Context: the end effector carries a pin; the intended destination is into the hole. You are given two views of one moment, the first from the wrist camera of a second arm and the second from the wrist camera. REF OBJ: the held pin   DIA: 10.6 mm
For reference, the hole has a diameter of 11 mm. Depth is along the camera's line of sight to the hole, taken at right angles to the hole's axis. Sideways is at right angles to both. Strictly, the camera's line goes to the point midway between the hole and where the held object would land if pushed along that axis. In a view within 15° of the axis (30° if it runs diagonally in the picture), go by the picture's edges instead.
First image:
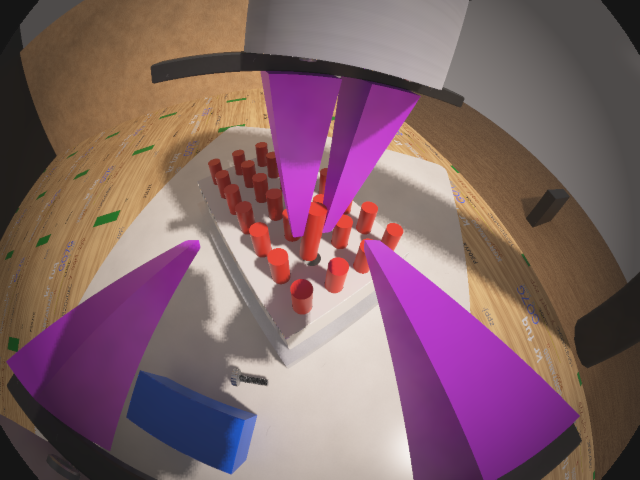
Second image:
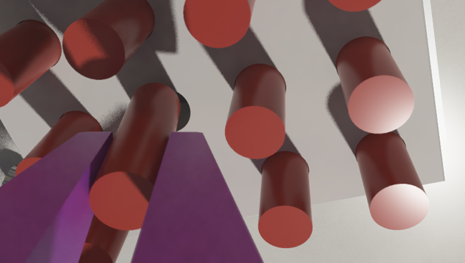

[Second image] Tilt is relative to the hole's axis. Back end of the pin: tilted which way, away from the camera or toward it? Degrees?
Toward the camera, 4.8°
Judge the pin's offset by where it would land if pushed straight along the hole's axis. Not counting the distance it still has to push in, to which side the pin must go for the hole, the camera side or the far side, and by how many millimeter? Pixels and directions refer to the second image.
To the far side, 1.2 mm.
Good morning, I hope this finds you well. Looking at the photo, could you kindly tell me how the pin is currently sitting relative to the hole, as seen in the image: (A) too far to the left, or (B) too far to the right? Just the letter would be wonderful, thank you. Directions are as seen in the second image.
A
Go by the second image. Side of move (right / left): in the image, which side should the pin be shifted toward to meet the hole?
Right
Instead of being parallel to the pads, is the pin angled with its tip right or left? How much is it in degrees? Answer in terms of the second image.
0.0 deg
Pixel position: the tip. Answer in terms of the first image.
(308, 253)
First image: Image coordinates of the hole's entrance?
(311, 258)
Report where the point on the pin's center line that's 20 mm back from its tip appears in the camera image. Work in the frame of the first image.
(312, 230)
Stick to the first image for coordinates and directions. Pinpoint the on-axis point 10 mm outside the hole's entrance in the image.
(312, 248)
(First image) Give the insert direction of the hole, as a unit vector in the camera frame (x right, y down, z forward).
[-0.06, 0.61, 0.79]
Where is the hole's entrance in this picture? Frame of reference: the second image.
(166, 110)
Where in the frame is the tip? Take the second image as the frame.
(155, 105)
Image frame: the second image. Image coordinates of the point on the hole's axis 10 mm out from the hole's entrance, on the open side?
(155, 132)
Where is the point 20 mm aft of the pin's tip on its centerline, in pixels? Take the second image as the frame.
(141, 150)
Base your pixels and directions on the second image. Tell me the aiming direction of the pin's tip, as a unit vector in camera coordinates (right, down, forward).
[-0.02, -0.45, 0.89]
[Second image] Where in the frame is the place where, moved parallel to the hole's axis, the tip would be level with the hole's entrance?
(158, 101)
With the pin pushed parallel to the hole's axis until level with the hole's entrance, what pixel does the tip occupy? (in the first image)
(308, 255)
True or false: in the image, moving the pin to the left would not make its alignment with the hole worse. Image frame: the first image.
False
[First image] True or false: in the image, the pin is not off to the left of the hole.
False
